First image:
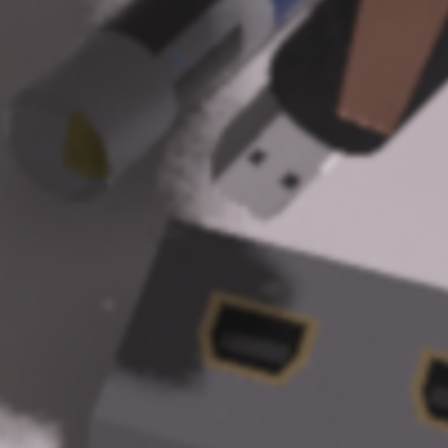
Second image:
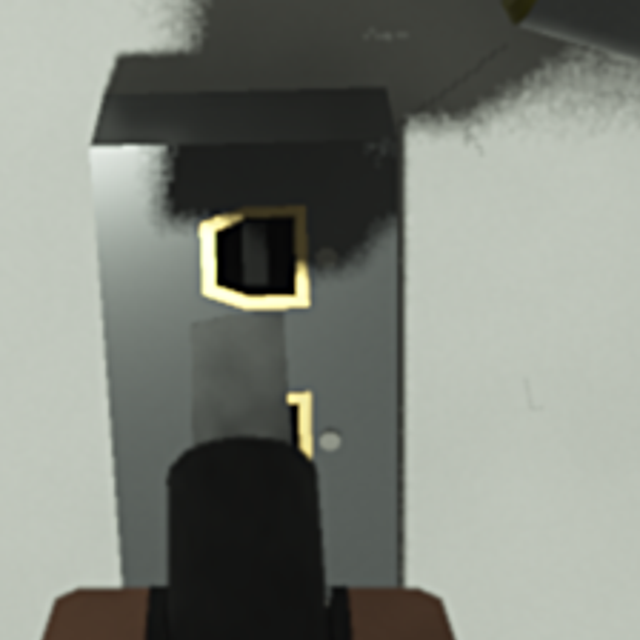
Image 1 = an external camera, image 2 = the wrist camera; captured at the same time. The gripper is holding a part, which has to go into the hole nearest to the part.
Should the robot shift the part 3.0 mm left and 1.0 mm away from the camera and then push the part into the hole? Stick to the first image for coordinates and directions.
Not yet. That move goes the wrong way. Swing the part's tail end 27 degrees left, pivoting on its tip. Shift the part 3.0 mm right and 1.0 mm away from the camera. Then slide it straight in.
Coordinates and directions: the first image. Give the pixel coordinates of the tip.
(247, 180)
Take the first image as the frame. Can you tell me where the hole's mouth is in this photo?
(255, 340)
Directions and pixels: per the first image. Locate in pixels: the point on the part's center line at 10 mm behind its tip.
(312, 114)
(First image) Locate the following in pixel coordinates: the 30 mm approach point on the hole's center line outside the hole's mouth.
(297, 94)
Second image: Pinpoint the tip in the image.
(236, 340)
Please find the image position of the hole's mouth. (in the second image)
(255, 257)
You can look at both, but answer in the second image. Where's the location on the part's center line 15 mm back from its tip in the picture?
(243, 512)
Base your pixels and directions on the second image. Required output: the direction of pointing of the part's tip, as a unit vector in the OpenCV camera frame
[-0.04, -0.74, 0.68]
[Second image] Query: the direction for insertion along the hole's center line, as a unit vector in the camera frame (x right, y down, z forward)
[0.00, -0.35, 0.93]
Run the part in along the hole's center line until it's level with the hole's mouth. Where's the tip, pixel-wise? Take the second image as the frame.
(238, 230)
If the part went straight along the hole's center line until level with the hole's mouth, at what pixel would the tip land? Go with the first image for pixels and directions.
(221, 342)
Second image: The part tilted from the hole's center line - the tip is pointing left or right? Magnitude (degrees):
3 degrees left
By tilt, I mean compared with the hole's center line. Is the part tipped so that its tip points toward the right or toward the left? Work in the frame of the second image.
Its tip points toward the left.
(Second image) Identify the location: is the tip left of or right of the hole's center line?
left
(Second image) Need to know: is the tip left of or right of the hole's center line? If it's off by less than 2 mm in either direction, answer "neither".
neither
